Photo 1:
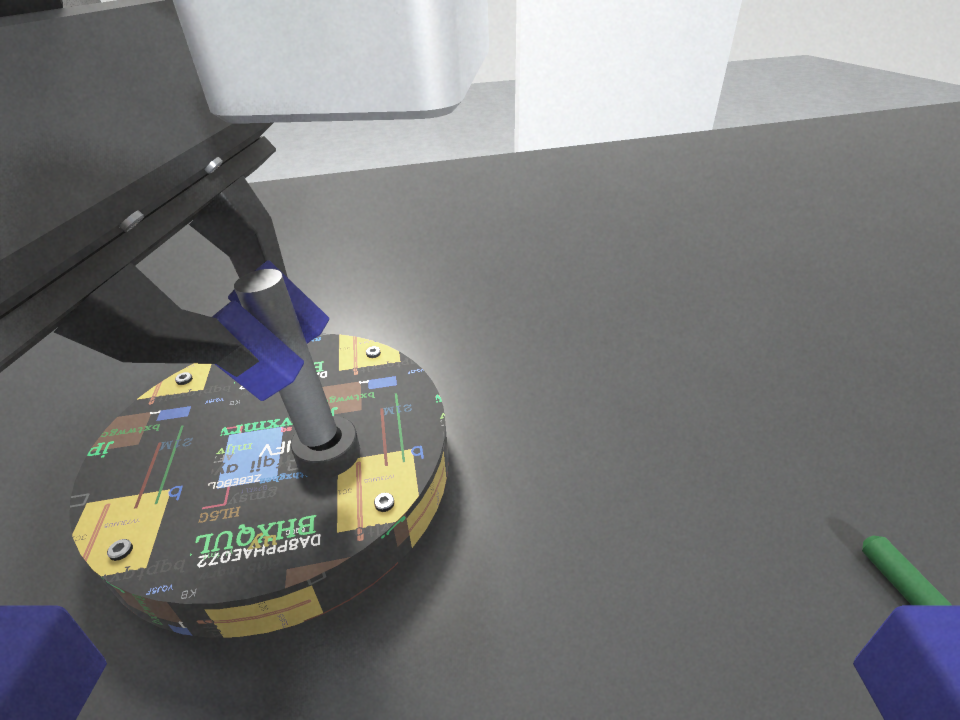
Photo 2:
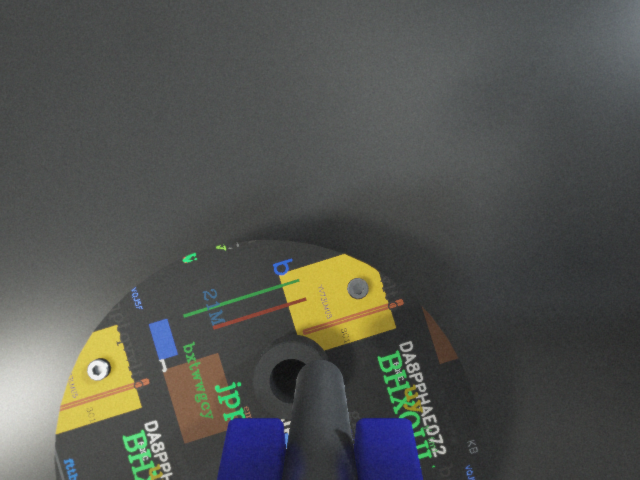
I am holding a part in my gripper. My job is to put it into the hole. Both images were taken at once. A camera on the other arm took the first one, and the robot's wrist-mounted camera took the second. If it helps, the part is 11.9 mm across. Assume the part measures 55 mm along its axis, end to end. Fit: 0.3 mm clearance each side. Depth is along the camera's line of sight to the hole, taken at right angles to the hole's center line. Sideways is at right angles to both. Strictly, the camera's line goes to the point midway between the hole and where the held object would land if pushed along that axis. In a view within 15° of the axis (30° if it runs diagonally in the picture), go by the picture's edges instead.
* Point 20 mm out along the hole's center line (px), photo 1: [310, 393]
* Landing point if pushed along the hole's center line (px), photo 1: [325, 455]
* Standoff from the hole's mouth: 1.09 cm
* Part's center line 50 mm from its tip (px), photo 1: [265, 298]
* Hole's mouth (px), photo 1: [323, 437]
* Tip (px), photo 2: [320, 383]
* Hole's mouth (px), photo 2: [291, 381]
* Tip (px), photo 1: [318, 432]
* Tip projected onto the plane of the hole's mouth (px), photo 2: [320, 369]
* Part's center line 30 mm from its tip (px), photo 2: [320, 454]
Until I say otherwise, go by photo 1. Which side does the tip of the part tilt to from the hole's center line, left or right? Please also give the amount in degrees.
Right, 3.4 degrees
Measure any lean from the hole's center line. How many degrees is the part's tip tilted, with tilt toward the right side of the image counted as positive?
3.4°
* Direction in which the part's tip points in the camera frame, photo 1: [0.09, 0.78, 0.61]
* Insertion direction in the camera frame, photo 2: [0.01, 0.02, 1.00]
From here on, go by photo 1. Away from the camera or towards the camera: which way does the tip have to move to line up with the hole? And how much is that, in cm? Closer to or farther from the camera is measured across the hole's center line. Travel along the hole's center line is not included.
Away, 0.86 cm
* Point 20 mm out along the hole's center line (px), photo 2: [284, 411]
